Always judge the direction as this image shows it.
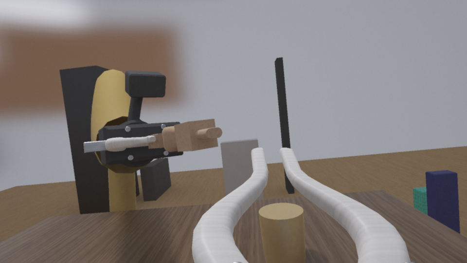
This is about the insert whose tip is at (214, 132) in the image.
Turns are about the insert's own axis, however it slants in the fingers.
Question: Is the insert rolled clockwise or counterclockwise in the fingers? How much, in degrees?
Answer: Counterclockwise, 2 deg
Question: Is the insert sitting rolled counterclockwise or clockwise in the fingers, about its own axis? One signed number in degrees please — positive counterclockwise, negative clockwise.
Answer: 2
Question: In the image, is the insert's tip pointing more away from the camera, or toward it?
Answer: Toward
